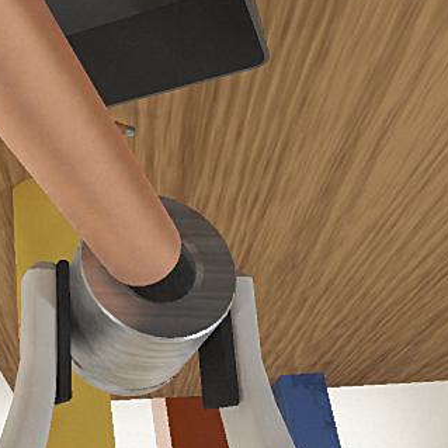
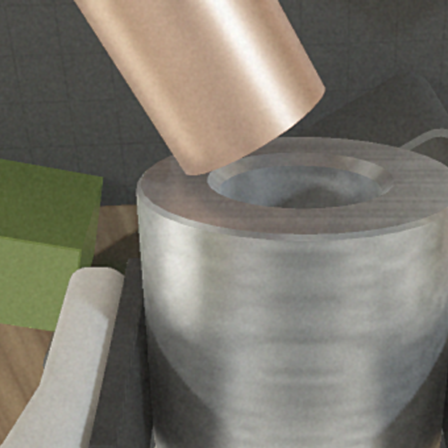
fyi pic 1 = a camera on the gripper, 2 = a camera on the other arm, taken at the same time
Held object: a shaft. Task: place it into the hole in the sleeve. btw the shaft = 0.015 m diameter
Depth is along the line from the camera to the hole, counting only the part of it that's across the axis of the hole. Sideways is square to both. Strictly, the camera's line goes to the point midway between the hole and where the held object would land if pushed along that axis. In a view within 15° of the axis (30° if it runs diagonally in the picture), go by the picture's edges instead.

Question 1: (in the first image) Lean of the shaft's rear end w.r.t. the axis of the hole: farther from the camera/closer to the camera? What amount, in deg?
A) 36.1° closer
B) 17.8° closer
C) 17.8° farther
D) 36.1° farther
B
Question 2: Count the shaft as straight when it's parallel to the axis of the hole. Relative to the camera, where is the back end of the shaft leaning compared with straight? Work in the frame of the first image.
Toward the camera
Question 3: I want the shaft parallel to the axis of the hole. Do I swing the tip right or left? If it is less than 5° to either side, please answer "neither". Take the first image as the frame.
Left
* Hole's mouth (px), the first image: (158, 262)
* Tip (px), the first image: (141, 247)
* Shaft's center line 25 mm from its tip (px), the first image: (98, 186)
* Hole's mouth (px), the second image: (300, 177)
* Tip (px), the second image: (253, 128)
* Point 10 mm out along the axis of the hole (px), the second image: (302, 68)
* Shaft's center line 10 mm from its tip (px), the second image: (195, 30)
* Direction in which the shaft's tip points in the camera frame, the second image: [0.50, 0.77, 0.41]
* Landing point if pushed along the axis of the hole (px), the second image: (253, 175)
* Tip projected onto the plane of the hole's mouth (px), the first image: (135, 258)
